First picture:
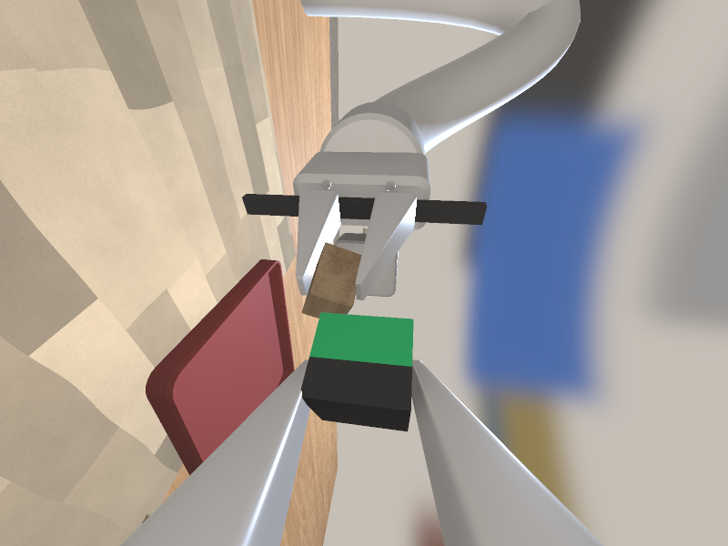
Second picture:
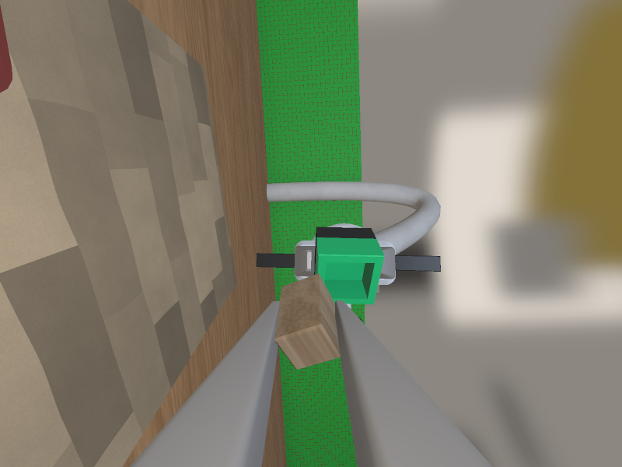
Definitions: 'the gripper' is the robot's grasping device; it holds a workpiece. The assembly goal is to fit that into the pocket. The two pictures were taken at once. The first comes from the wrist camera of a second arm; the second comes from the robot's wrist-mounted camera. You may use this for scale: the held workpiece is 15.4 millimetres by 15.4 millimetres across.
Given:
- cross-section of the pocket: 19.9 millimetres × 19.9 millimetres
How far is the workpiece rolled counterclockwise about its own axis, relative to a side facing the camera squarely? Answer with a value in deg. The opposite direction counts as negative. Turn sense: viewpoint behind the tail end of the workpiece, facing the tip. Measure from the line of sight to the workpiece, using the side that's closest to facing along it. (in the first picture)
7.8

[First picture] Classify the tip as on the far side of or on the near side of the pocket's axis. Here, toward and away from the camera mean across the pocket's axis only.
Far side

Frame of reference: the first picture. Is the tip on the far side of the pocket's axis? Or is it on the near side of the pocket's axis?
Far side

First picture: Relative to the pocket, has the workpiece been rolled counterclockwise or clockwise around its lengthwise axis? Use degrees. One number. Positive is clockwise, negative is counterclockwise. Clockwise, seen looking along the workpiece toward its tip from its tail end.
-26.2

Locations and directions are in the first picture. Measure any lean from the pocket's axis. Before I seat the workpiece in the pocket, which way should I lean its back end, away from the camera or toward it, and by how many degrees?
Toward the camera, by 2.5 degrees.

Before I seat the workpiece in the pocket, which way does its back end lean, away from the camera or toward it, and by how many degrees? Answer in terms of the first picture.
Away from the camera, by 2.5 degrees.

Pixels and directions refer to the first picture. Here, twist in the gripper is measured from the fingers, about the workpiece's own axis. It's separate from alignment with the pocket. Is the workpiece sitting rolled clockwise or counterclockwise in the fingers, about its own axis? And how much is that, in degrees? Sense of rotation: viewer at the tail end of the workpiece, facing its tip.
Counterclockwise, 24.2 degrees

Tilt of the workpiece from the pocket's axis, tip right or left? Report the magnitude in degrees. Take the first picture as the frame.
Right, 0.2 degrees
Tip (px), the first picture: (326, 310)
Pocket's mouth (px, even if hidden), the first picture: (369, 335)
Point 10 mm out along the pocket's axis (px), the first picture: (373, 309)
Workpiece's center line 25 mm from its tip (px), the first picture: (338, 259)
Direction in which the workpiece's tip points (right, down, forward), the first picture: [-0.13, 0.76, -0.64]
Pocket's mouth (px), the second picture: (347, 281)
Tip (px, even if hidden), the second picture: (308, 293)
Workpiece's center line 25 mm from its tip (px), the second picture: (307, 349)
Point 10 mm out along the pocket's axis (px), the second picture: (351, 298)
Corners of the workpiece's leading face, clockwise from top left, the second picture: (284, 286), (317, 274), (331, 300), (300, 310)
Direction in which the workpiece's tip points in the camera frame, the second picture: [0.01, -0.45, 0.89]
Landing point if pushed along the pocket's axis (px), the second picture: (308, 278)
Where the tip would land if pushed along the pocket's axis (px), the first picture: (320, 333)
